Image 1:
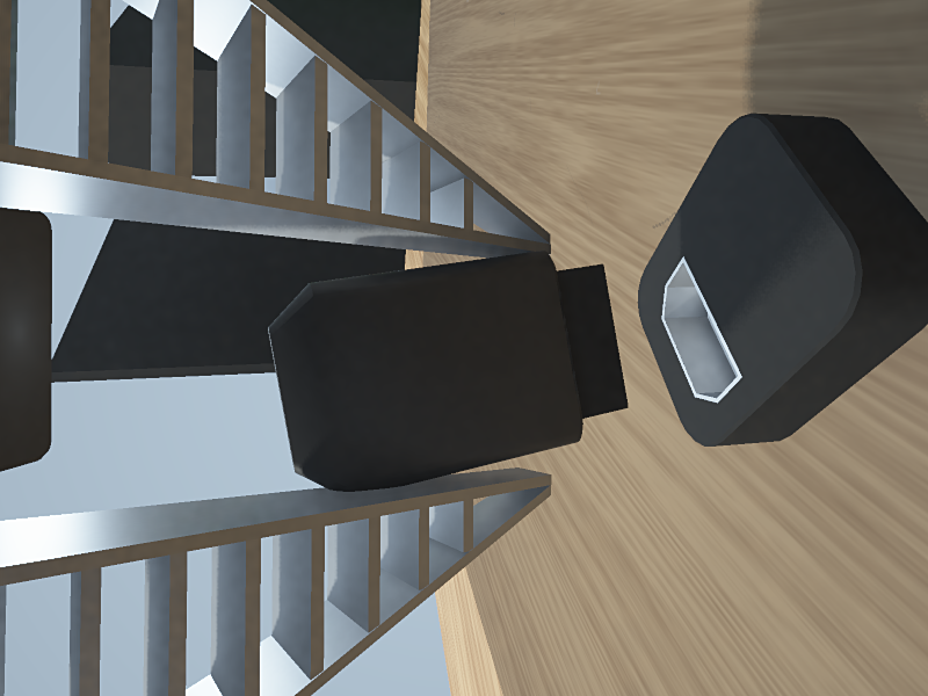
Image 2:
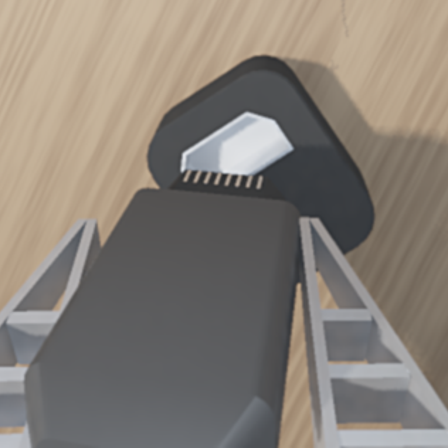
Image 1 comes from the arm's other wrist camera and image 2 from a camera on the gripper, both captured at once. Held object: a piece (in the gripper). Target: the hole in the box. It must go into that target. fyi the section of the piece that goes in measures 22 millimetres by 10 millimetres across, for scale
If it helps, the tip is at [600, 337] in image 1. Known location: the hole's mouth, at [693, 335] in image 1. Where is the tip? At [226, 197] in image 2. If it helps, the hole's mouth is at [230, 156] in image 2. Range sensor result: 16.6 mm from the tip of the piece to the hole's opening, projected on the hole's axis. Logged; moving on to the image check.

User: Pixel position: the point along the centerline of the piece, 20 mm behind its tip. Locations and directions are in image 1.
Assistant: [482, 360]
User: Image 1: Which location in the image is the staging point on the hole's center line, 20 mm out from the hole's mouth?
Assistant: [579, 339]
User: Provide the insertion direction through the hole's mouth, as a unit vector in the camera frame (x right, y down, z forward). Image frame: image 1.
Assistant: [0.98, -0.04, 0.21]
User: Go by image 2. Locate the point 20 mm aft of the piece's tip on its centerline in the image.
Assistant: [198, 277]
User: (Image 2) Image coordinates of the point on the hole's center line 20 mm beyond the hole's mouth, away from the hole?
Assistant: [223, 206]
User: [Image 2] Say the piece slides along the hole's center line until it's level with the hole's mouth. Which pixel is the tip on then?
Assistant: [231, 156]
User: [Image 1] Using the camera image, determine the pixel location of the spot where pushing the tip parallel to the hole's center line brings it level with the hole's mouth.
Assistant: [694, 334]
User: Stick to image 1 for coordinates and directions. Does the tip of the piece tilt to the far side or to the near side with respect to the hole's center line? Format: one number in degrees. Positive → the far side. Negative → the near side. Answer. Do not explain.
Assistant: 6
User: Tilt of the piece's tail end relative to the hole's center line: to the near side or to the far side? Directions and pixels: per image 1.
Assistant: near side
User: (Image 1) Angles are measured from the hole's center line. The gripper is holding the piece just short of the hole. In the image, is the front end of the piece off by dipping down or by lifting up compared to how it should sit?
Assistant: up
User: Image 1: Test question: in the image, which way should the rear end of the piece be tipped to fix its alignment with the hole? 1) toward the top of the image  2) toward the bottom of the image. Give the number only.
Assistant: 1
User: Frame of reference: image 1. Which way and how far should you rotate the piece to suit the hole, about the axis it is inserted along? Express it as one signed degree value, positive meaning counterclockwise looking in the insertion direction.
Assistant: +34°
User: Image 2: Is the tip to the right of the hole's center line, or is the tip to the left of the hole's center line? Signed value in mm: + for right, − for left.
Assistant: 0
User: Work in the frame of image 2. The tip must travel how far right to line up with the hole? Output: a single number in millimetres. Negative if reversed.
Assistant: 0
